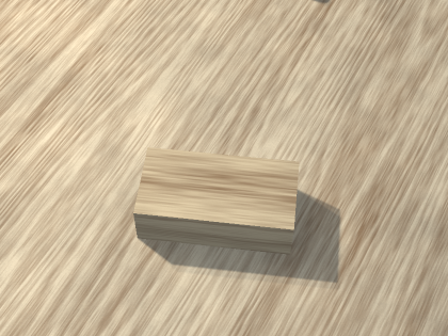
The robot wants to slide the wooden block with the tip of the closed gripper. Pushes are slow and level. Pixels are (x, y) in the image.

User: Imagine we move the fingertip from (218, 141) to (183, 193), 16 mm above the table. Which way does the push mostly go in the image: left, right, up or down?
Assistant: down

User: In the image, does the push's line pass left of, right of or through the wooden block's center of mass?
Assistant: Left of it

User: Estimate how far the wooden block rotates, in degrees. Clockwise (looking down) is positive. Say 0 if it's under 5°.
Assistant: -38
